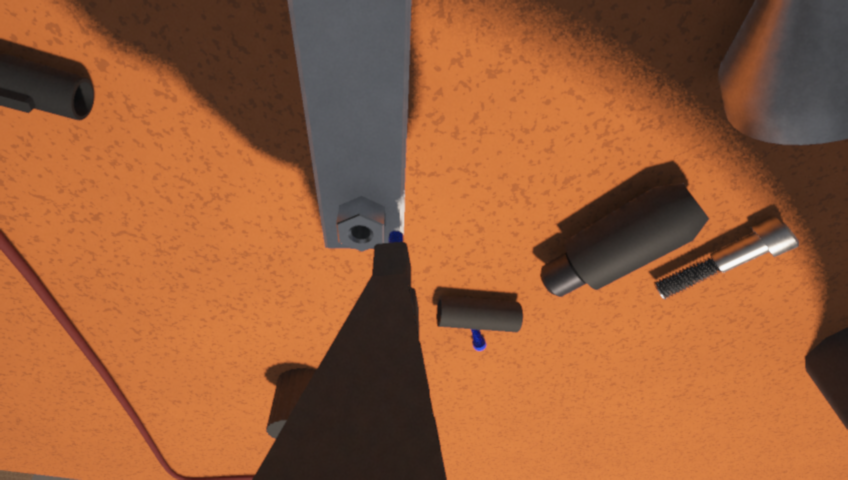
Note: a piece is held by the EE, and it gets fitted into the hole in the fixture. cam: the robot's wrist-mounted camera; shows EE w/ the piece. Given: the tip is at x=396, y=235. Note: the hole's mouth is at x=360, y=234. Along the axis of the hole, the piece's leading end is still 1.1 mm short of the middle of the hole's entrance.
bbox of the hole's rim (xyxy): [350, 227, 370, 241]
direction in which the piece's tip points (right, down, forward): [-0.03, -0.71, 0.71]
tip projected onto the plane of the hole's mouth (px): x=396, y=232
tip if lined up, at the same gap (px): x=360, y=237

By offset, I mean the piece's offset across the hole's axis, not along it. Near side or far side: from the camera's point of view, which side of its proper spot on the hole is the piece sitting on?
Near side

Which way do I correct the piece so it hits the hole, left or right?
left
